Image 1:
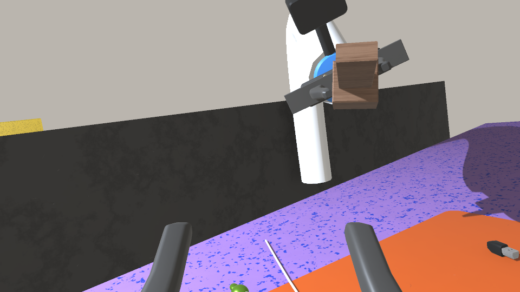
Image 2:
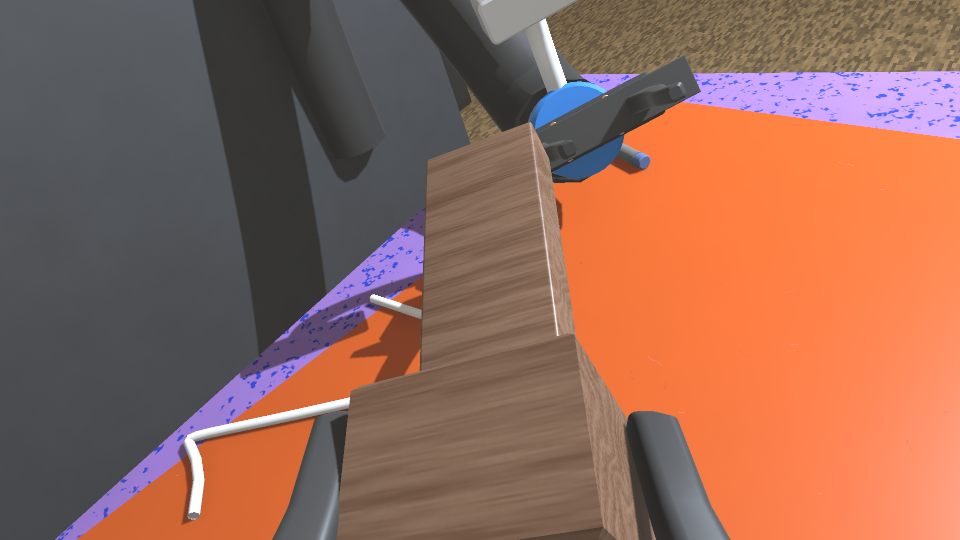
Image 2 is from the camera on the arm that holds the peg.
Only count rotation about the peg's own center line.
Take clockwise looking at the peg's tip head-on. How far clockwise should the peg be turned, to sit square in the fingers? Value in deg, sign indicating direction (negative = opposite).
-25
